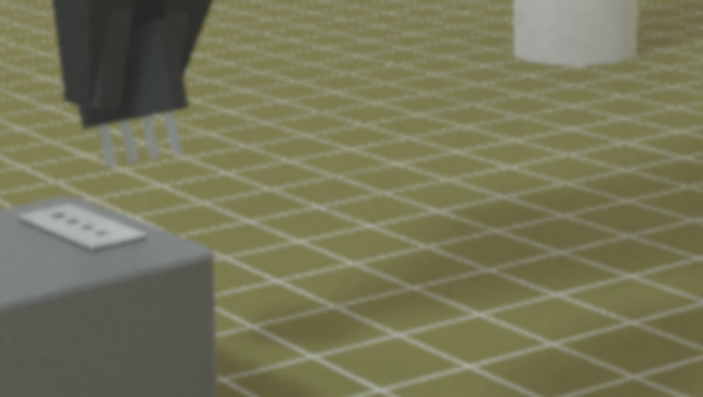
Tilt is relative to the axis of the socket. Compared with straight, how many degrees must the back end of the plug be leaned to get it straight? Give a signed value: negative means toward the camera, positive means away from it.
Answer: -13°
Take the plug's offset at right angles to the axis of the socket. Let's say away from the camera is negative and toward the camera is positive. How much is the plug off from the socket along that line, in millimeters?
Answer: -6.9 mm
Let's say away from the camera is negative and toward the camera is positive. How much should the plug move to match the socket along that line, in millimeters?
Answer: +6.9 mm
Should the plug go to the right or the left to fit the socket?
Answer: It should go to the left.
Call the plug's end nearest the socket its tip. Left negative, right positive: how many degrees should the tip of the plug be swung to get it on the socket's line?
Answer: -9°
